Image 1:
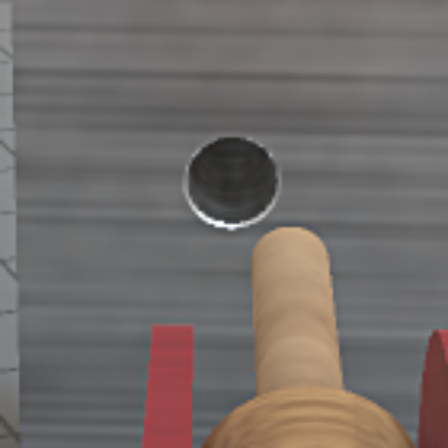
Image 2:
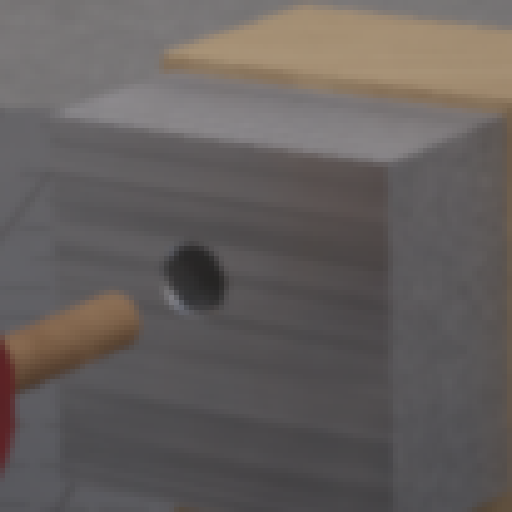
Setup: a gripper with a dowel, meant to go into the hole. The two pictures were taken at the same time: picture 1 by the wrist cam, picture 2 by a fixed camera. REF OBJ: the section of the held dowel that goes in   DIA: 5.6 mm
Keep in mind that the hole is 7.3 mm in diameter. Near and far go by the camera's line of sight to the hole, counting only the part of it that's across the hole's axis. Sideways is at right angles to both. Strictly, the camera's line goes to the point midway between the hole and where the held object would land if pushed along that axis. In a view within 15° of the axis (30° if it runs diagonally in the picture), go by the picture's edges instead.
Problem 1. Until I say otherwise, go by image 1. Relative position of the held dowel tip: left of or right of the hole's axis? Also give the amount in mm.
Right, 4 mm
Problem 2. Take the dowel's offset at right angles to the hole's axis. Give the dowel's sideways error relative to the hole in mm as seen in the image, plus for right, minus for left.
+4 mm
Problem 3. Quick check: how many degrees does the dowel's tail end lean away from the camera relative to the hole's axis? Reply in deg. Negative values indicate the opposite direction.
0
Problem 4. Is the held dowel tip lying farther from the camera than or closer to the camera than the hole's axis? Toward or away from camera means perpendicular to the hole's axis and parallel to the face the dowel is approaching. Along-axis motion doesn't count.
Closer
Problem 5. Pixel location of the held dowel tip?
[289, 262]
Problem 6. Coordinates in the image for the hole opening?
[232, 182]
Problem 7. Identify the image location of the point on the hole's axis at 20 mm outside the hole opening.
[234, 280]
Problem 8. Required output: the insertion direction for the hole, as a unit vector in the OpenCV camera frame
[0.01, -0.47, 0.88]
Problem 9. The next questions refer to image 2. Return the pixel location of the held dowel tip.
[117, 320]
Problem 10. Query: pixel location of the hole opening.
[193, 279]
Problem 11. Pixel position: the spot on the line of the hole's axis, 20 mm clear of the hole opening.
[78, 327]
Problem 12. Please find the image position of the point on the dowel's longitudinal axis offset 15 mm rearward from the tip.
[26, 358]
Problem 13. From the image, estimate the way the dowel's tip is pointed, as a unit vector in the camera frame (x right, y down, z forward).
[0.63, -0.16, 0.76]
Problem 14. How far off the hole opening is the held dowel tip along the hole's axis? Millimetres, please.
19 mm
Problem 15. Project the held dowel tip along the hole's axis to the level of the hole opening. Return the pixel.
[226, 275]
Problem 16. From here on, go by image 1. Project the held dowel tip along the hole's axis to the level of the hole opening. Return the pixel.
[282, 170]
